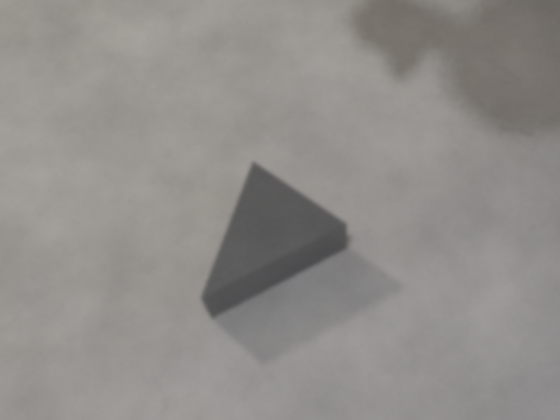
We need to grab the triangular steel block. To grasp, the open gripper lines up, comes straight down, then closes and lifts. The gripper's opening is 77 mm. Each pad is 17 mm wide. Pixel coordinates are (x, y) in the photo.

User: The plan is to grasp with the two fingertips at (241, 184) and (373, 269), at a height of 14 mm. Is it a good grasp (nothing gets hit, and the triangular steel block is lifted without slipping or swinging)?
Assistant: Yes
